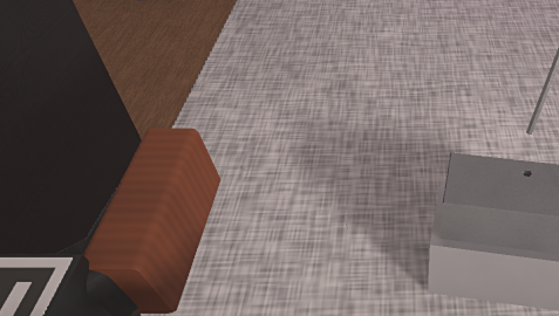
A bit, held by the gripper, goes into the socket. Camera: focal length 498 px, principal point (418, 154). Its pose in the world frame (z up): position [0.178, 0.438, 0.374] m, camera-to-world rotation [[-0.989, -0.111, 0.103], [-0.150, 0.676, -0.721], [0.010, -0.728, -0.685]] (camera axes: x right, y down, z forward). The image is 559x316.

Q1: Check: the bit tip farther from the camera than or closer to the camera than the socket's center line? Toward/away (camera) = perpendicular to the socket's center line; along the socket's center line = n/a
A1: Farther

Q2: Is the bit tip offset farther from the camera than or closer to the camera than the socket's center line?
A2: Farther
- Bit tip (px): (529, 132)

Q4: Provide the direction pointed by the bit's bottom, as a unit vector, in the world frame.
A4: [0.10, -0.11, -0.99]

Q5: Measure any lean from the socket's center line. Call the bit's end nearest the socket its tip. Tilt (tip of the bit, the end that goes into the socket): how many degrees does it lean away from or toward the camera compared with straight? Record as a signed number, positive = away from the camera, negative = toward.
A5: 6°

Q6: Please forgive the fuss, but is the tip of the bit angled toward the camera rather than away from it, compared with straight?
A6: No

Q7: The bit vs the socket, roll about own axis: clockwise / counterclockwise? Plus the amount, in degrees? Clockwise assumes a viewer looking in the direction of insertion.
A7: Can't tell exactly from this view: somewhere between 20° clockwise and 33° counterclockwise. A closer look or another angle would help.
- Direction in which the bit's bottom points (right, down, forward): [-0.09, 0.63, 0.77]
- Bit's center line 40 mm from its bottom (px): (556, 61)

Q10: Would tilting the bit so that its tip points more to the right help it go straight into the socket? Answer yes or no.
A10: yes

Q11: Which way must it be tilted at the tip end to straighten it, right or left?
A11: right
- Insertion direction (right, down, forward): [-0.01, 0.73, 0.69]
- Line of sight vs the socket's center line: 46°

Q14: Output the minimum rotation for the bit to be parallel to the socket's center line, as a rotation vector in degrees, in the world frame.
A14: [6, 6, 0]
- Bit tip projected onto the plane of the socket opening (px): (528, 135)
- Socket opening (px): (527, 173)

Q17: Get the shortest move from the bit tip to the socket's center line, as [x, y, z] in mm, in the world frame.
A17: [0.8, 23.7, 0.0]
